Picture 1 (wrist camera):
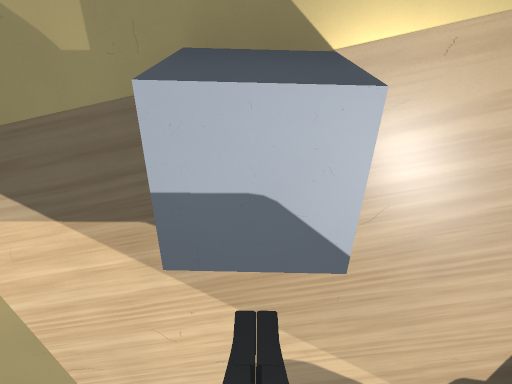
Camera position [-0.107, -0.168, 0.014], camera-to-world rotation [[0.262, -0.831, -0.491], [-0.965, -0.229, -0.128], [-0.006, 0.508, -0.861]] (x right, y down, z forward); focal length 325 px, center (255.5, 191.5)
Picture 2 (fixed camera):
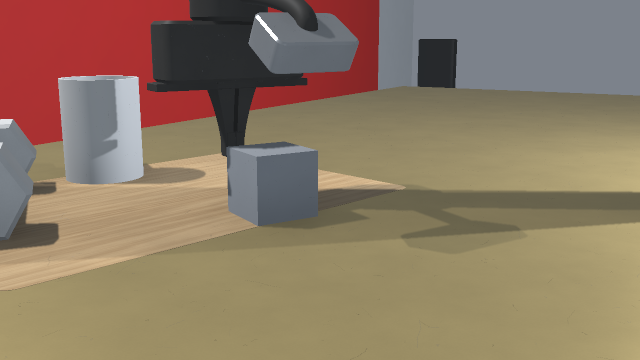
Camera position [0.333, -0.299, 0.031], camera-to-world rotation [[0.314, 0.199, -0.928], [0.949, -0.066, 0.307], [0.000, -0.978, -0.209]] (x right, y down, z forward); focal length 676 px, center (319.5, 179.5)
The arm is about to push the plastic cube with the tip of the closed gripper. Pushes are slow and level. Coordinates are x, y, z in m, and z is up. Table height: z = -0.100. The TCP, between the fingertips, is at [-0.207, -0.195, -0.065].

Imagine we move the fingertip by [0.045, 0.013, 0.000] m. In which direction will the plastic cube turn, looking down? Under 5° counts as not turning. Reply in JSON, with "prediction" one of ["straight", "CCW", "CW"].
{"prediction": "straight"}

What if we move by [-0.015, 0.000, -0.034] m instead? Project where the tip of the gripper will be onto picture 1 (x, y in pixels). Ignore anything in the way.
[248, 283]

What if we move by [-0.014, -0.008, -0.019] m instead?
[266, 308]

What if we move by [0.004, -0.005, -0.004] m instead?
[271, 308]
